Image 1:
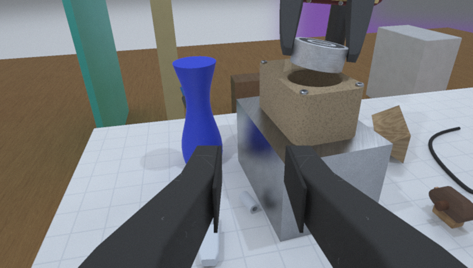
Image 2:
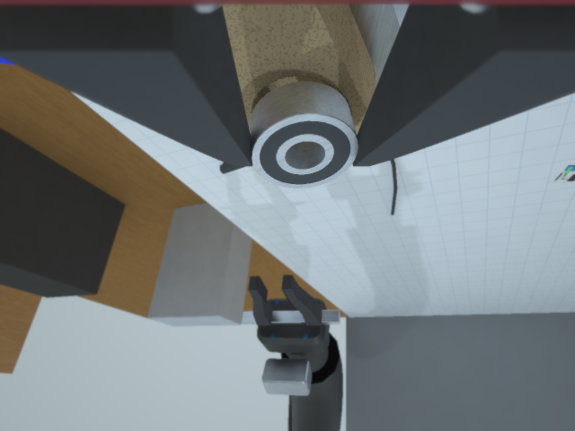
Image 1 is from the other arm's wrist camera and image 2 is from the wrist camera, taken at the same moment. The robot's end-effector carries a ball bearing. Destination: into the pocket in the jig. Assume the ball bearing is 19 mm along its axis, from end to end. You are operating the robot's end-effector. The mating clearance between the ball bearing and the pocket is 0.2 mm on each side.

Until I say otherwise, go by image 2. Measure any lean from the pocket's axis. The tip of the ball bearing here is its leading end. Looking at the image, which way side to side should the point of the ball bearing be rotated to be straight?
Right
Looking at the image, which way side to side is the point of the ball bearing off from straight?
Left
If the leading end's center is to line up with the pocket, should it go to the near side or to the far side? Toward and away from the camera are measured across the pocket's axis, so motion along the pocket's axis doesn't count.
Far side
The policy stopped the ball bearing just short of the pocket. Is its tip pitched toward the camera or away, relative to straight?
Its tip is pitched away from the camera.
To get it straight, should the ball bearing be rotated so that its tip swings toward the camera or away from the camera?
Toward the camera
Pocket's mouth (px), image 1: (314, 77)
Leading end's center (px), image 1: (315, 65)
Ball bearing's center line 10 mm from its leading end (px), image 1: (318, 53)
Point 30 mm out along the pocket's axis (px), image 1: (318, 42)
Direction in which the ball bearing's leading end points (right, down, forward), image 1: [-0.16, 0.89, 0.42]
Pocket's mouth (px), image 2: (301, 116)
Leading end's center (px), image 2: (300, 124)
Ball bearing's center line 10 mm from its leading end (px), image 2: (302, 140)
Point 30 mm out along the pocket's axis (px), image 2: (297, 169)
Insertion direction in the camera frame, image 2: [0.07, -0.89, 0.46]
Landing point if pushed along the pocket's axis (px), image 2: (301, 108)
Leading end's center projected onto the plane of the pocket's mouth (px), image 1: (314, 75)
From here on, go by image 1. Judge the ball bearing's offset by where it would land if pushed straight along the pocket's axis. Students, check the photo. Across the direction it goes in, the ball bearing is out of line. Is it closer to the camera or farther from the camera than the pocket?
Farther
